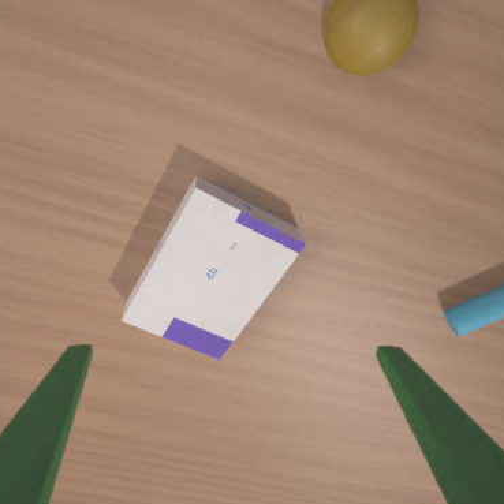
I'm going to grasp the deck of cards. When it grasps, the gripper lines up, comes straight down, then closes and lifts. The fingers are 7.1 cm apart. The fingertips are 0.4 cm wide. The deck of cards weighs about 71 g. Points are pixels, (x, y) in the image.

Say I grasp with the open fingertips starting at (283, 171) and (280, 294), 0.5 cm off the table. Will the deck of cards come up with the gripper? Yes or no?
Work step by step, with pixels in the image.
Way in: clear.
The fingers overlap it by 1.2 cm from their tips.
They meet a corner or a slope.
That's too steep for friction to hold.
Answer: No
